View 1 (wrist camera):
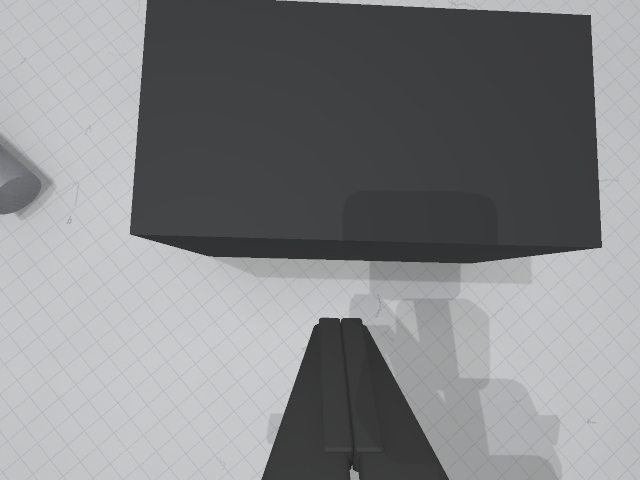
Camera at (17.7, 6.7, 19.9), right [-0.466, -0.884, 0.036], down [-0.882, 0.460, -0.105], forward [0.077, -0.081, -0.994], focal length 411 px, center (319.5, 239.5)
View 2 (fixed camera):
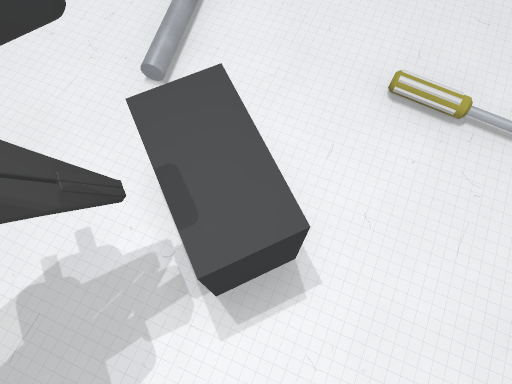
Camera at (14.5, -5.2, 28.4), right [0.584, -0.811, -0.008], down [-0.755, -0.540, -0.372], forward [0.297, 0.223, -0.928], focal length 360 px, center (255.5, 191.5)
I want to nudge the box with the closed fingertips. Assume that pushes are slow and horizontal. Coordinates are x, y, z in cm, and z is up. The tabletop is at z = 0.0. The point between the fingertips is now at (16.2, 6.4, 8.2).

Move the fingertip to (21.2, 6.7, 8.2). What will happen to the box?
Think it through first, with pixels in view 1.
The push goes from (339, 327) to (249, 176).
In view 1, it goes mostly up.
The center of mass is at (352, 165). Projected to the push's height, it's at (367, 130).
The push's line passes left of the center of mass.
Pushing up, left of the center of mass, turns it clockwise.
Answer: It slides, and turns clockwise by about 20° (seen from above).

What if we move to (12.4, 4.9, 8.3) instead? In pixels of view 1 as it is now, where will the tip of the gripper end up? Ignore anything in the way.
(454, 425)

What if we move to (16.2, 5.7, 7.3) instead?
(358, 312)

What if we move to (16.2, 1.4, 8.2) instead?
(490, 245)
